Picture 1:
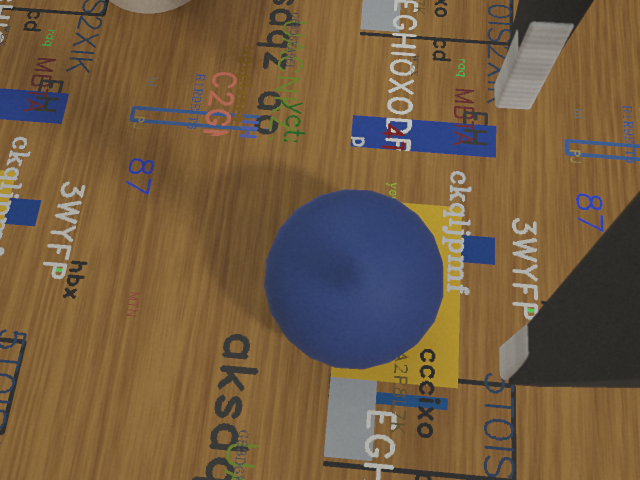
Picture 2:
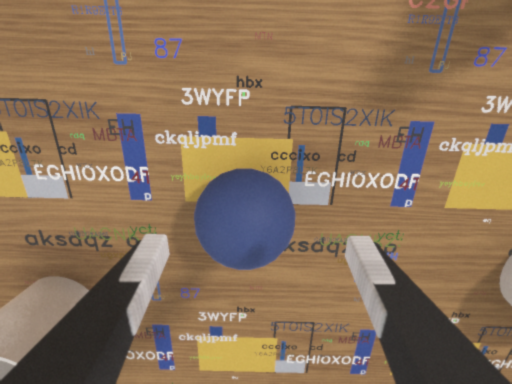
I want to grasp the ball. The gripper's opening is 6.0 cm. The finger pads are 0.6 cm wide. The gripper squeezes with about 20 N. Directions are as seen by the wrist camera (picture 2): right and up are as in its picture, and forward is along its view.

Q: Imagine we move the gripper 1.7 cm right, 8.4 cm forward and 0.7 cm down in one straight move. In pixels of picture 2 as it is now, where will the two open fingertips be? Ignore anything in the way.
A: (235, 232) and (334, 233)

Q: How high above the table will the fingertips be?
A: 3.7 cm

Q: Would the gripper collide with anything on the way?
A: Yes.
